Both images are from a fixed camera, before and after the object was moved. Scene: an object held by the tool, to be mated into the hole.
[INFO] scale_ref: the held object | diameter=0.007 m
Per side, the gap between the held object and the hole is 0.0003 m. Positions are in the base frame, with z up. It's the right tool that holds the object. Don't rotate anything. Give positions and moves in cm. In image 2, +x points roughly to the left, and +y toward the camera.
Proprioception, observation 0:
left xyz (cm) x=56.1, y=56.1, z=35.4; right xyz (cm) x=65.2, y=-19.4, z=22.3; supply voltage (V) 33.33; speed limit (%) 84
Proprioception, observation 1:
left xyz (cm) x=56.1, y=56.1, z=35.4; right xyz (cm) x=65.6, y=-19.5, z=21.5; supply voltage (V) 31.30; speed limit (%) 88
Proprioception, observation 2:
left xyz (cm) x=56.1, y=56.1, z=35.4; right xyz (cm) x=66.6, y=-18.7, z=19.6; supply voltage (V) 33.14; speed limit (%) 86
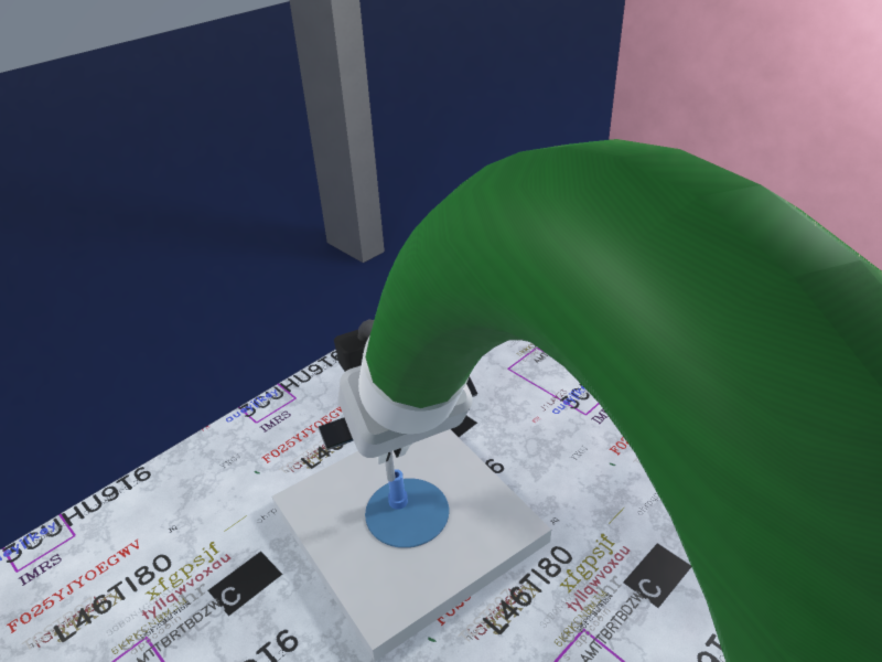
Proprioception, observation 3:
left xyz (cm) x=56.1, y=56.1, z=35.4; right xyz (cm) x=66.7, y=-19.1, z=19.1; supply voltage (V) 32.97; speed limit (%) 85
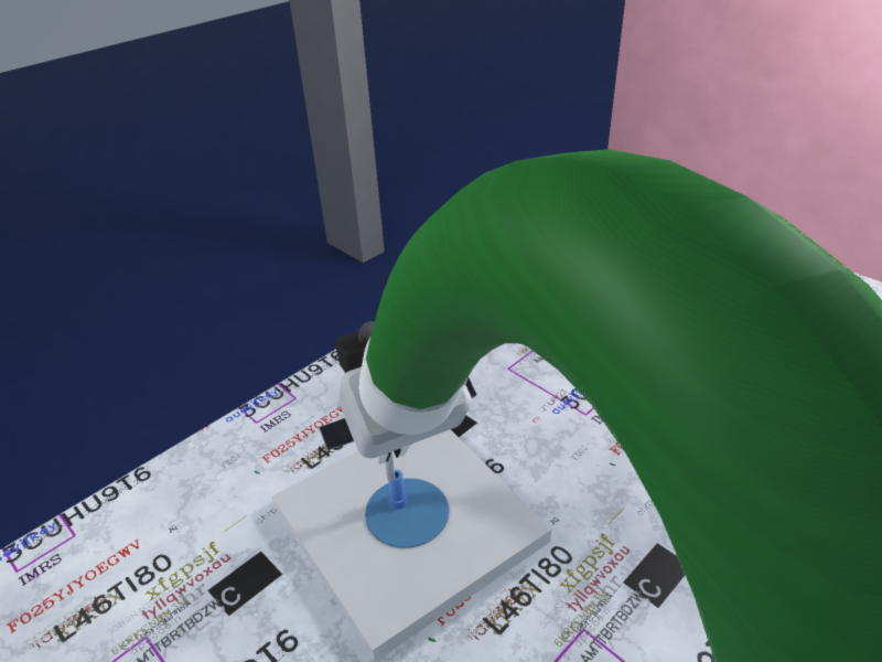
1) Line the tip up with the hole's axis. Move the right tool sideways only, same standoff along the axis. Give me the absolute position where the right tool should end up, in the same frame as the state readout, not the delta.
x=66.4, y=-19.6, z=19.1

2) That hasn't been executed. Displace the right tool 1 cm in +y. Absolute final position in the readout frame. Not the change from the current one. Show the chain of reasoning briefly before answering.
Now at x=66.7, y=-19.1, z=19.1
Move by x=0.0, y=1.0, z=0.0
x: 66.7 + 0.0 = 66.7
y: -19.1 + 1.0 = -18.1
z: 19.1 + 0.0 = 19.1
Answer: x=66.7, y=-18.1, z=19.1
